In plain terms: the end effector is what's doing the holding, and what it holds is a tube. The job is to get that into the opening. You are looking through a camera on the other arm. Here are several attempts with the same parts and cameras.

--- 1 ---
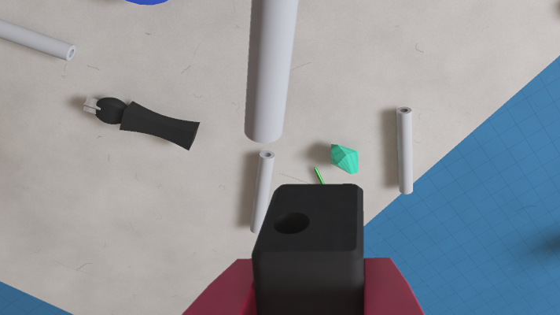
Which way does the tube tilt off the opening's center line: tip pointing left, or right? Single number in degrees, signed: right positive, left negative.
-8
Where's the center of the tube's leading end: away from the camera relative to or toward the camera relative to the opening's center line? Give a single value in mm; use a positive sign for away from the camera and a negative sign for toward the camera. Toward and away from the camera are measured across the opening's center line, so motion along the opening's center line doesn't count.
3
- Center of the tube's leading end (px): [263, 130]
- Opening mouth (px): [291, 222]
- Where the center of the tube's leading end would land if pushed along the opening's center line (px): [270, 220]

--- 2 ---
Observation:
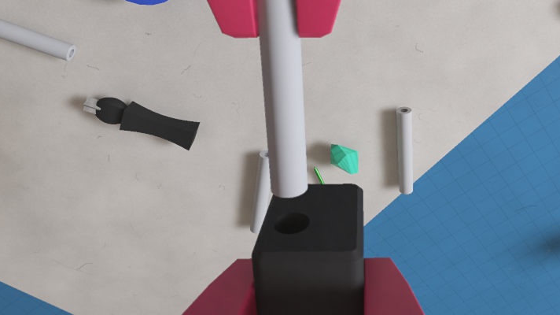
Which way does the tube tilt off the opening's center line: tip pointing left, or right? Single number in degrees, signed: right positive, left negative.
0
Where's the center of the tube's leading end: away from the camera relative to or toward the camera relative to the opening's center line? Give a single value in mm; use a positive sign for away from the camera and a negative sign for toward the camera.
0
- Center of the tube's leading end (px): [289, 187]
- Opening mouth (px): [291, 222]
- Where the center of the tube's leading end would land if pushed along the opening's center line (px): [291, 222]

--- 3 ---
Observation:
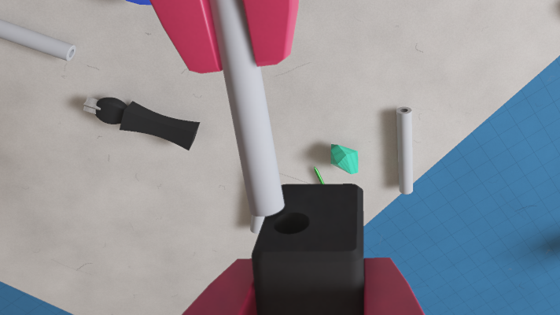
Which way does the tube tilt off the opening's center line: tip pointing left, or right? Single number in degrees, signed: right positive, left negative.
5
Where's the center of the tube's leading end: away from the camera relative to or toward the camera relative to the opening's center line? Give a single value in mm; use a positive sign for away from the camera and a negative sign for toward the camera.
7
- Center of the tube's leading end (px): [267, 208]
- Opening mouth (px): [291, 222]
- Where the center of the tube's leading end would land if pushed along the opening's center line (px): [267, 210]

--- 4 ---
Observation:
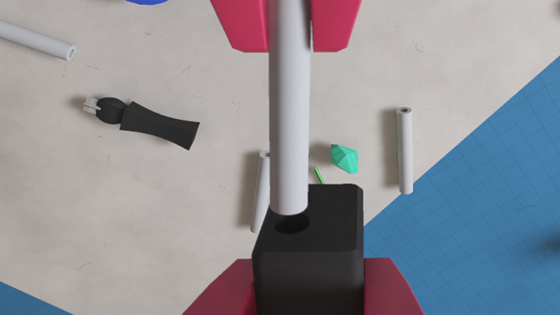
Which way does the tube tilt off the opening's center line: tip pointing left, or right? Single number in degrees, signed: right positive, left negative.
-3
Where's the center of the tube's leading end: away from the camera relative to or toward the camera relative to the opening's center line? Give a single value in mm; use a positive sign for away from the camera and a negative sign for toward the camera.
-4
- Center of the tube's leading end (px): [288, 204]
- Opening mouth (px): [291, 222]
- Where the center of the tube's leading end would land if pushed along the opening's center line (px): [290, 231]

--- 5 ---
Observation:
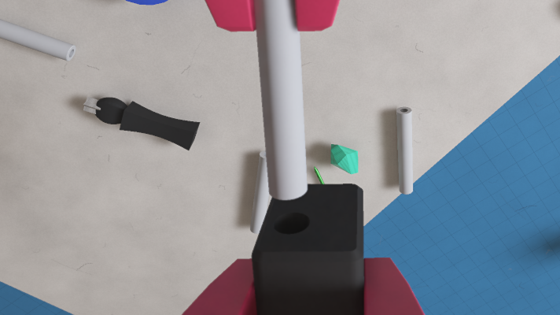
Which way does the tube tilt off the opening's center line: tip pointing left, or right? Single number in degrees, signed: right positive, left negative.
0
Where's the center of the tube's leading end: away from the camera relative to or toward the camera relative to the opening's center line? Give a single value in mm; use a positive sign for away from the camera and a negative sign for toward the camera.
-5
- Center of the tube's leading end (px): [288, 189]
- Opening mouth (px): [291, 222]
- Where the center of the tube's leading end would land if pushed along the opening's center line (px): [290, 233]

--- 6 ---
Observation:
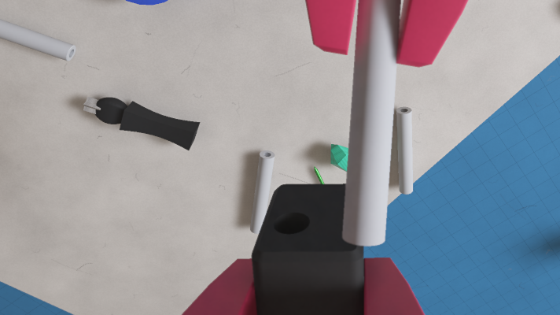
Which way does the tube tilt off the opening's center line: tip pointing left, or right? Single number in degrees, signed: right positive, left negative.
-6
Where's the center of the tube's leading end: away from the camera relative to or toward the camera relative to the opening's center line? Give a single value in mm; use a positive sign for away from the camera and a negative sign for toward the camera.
-20
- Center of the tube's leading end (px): [363, 238]
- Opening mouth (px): [291, 222]
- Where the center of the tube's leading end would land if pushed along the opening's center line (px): [363, 270]
